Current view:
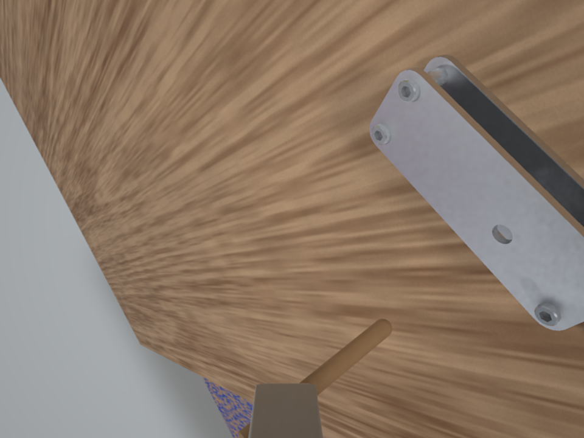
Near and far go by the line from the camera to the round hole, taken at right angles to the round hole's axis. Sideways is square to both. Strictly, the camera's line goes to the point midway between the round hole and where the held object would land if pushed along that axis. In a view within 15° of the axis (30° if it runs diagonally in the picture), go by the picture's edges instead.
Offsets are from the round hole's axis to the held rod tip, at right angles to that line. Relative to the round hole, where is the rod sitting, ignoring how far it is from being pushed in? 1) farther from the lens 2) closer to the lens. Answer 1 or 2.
1
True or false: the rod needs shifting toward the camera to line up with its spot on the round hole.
True
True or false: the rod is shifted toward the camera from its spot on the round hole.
False
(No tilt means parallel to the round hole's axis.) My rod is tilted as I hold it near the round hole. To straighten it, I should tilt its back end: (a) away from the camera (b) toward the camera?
b
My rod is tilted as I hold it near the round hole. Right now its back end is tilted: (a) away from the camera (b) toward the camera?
a
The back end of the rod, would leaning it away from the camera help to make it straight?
No
